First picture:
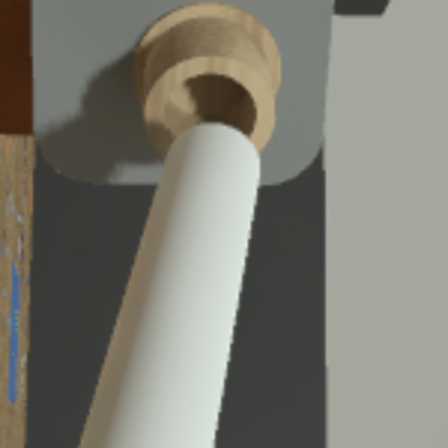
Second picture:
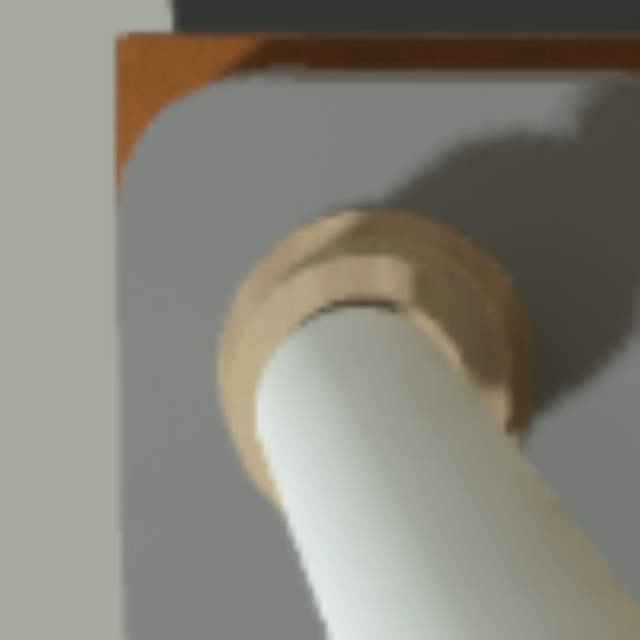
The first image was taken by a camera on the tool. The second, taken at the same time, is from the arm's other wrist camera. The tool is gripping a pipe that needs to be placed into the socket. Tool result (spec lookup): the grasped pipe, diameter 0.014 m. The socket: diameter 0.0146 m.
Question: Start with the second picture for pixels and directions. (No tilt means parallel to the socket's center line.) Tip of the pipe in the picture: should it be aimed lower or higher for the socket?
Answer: lower
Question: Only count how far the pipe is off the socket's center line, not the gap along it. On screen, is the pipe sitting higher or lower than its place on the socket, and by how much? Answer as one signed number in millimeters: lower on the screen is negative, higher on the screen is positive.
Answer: +1.1 mm
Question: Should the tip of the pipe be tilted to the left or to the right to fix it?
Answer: The tip should be tilted to the right.
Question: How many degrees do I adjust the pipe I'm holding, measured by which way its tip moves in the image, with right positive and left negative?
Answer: 8°
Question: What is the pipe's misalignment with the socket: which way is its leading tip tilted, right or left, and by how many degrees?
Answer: Left, 8 degrees
